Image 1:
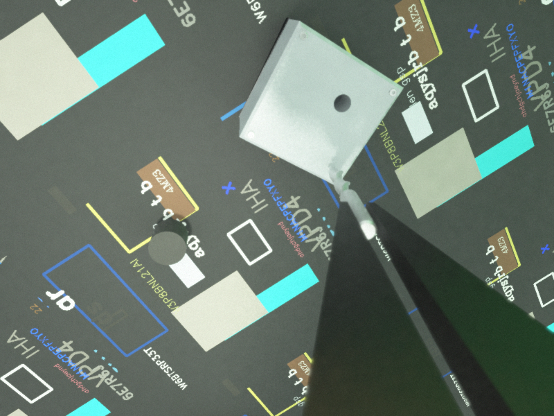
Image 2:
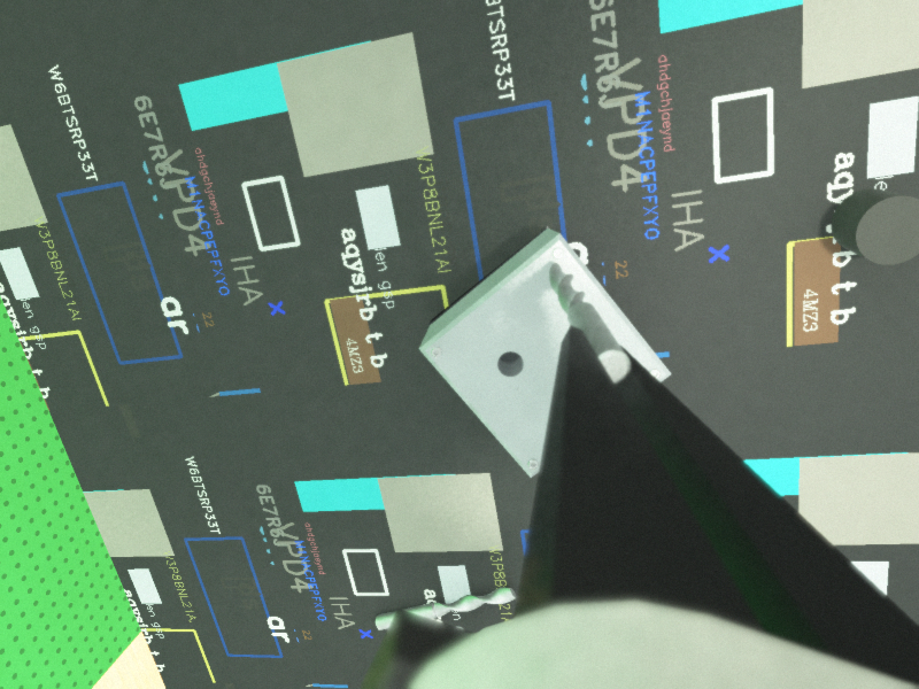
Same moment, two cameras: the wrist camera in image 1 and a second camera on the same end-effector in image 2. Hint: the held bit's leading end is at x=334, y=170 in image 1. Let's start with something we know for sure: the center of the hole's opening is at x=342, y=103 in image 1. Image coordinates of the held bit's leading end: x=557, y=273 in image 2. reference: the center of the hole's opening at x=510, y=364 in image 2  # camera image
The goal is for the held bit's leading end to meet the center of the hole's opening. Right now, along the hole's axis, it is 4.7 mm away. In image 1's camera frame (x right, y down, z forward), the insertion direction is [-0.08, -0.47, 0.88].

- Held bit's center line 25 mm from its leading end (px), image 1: x=340, y=181
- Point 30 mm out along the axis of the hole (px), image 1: x=355, y=115
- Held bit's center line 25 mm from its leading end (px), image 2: x=567, y=290
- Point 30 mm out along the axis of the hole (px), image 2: x=513, y=384
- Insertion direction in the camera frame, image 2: [0.05, -0.23, 0.97]
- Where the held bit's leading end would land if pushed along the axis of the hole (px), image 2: x=556, y=271
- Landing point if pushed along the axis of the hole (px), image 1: x=333, y=168
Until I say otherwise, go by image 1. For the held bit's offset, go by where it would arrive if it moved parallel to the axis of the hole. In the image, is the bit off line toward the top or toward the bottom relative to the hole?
Toward the bottom
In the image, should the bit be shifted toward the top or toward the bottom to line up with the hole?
Toward the top
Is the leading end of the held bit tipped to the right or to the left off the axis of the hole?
Right
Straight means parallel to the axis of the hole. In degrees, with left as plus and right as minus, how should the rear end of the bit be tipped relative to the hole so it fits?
-5°
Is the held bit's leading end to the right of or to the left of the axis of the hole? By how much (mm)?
2.7 mm left
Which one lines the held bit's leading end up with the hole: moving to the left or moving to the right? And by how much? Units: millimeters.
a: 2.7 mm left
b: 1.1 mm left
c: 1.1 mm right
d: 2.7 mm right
d
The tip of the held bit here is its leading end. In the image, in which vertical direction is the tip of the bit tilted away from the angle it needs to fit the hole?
Down
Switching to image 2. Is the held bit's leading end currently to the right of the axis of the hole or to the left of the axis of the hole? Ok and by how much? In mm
17.6 mm right
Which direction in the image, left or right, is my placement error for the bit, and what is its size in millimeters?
Right, 17.6 mm
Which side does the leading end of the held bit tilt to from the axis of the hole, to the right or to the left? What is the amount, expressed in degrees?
2° left
